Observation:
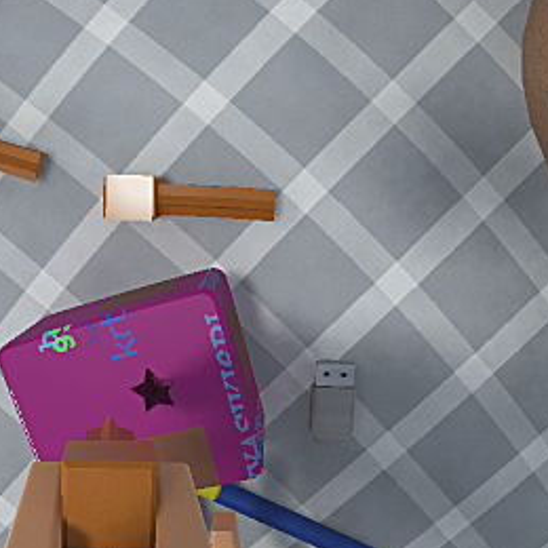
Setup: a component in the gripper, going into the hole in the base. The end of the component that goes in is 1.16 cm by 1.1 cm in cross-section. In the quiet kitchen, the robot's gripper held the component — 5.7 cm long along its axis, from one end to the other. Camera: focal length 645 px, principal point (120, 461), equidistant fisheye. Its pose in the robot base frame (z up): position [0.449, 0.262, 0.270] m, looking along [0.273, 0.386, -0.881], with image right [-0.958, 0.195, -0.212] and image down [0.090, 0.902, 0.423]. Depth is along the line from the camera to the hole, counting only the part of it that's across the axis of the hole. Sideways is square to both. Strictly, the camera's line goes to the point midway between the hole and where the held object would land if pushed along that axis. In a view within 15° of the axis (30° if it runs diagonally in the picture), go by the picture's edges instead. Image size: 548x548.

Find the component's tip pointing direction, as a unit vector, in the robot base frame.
[0.26, 0.16, -0.95]

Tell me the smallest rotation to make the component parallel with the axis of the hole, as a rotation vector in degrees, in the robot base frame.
[-9, 15, 0]

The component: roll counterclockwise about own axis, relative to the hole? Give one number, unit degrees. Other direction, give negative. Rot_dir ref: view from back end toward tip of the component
-18

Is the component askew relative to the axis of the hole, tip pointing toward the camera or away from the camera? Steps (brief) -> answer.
Tip at (109, 437)
50 mm back along its center line: (109, 496)
If it were straight, that would be at (47, 546)
The difference has a component of 65.8 px toward the camera
At about 4.66 px/mm, that's 65.8 / 4.66 = 14.1 mm
Its back end leans asin(14.1 / 50) = 16° that way, so its tip points away from the camera
=> Away

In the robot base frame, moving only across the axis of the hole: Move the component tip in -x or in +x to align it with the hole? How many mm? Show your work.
Move right ≈ 4.6 mm, along [-0.79, 0.61, 0.00]
Move away from the camera ≈ 0.7 mm, along [0.61, 0.79, 0.00]
x: 4.6 × -0.79 + 0.7 × 0.61 = -3.2 mm
=> -x, 3.2 mm

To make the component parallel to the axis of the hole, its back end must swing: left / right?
Left

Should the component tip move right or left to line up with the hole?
Right

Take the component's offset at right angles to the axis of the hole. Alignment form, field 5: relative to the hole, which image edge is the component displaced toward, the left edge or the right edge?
Left edge

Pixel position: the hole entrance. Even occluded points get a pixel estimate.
(154, 391)

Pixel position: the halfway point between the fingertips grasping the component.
(109, 485)

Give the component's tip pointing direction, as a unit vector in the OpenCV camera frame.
[-0.01, -0.24, 0.97]

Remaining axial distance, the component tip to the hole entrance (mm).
44.4 mm

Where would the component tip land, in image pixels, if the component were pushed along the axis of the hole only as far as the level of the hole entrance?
(142, 381)
